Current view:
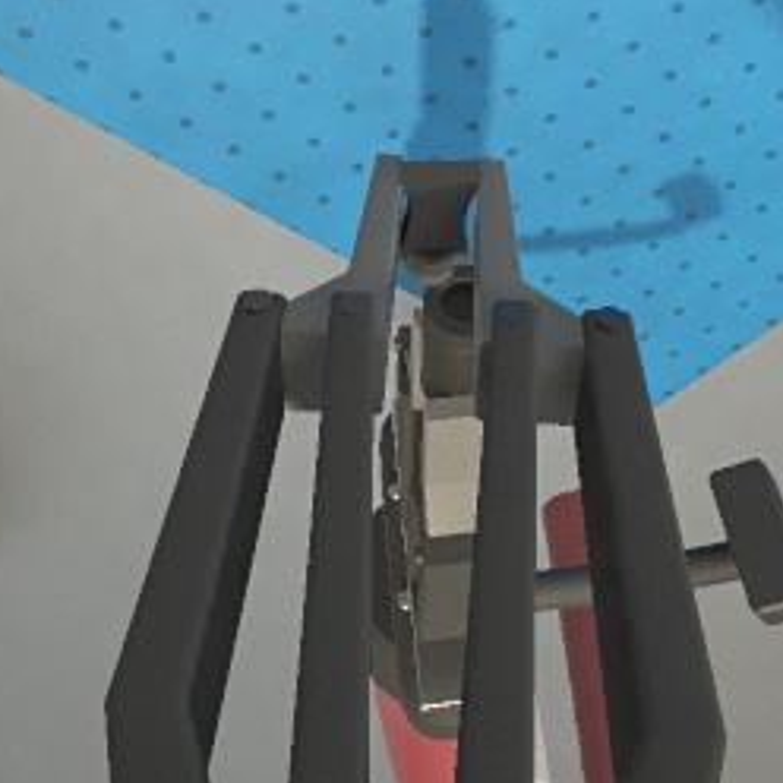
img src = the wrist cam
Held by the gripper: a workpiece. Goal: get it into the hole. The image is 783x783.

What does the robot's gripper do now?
Swing the workpiece's back end 3° left and 7° toward the camera, pivoting on its tip. Shift the workpiece 8.3 mm right and 11.2 mm away from the camera. Then push it straight in.
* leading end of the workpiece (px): (428, 268)
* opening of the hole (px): (464, 298)
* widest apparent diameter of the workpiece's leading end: 46 px
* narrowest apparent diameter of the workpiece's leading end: 35 px
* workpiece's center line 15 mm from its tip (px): (435, 215)
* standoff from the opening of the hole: 26.7 mm
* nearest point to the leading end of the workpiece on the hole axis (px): (470, 227)
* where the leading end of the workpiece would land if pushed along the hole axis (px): (426, 339)
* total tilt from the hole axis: 8°
